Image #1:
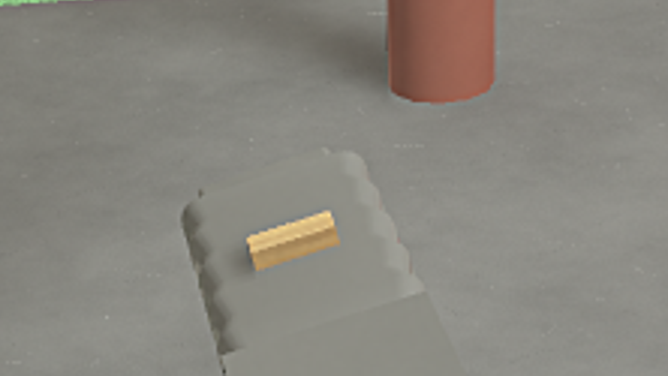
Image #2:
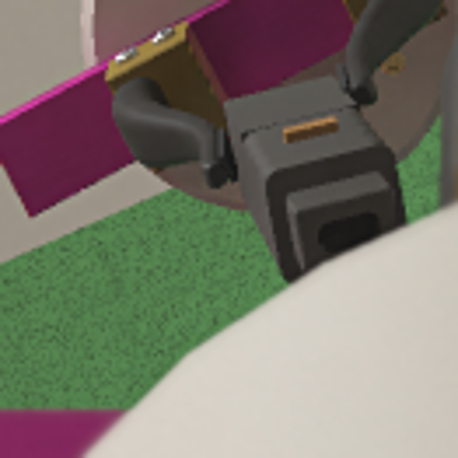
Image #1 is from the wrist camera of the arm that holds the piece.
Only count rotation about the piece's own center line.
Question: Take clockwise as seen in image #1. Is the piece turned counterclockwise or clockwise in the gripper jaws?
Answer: Counterclockwise
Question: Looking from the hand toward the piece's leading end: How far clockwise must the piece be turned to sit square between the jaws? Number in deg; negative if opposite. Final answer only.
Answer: 17
